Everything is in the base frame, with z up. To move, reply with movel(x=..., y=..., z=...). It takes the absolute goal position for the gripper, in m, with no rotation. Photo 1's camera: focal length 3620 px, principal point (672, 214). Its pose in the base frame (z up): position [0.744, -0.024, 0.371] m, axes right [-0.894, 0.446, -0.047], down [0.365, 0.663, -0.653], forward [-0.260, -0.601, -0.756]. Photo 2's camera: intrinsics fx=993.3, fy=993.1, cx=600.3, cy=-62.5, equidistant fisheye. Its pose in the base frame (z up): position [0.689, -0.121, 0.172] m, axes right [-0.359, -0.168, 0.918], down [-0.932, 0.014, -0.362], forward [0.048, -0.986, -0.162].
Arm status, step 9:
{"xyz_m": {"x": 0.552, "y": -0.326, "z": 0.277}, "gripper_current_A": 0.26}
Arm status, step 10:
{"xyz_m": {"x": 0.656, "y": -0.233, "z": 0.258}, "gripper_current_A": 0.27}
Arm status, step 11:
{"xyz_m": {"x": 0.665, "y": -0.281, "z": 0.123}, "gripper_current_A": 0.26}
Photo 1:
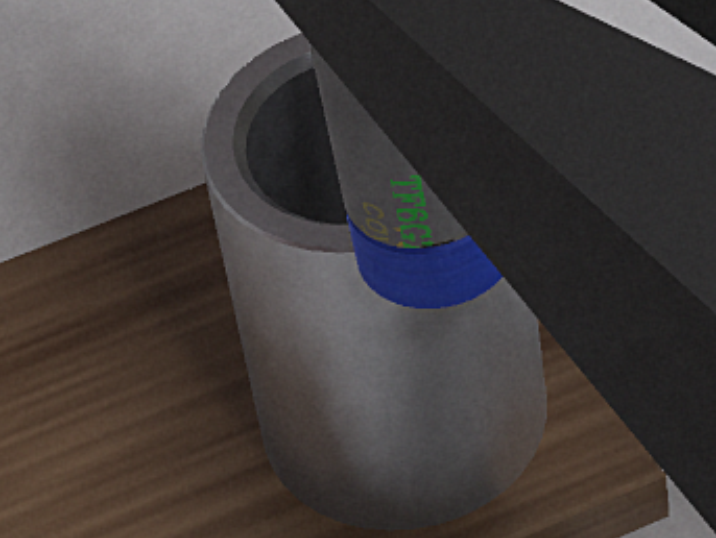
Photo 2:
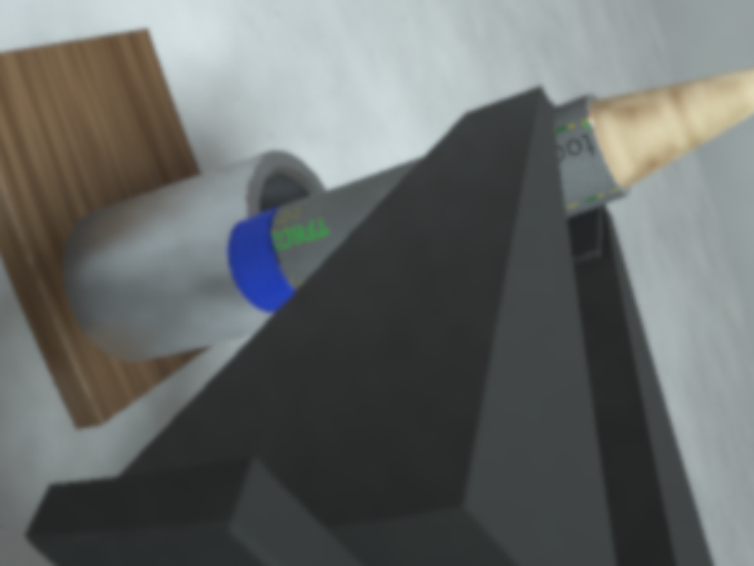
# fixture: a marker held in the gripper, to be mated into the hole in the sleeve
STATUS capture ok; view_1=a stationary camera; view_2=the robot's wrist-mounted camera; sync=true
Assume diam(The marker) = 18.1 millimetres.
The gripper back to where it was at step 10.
movel(x=0.656, y=-0.233, z=0.258)
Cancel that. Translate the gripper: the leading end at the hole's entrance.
movel(x=0.666, y=-0.303, z=0.123)
